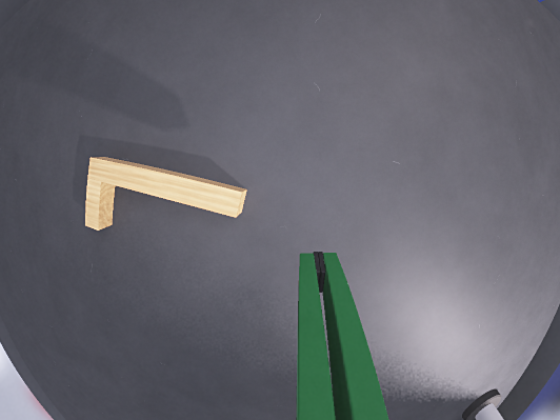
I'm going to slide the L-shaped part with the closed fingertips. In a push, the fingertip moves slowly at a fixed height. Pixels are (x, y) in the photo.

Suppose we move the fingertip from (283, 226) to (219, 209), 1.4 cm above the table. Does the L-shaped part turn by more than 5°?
No.
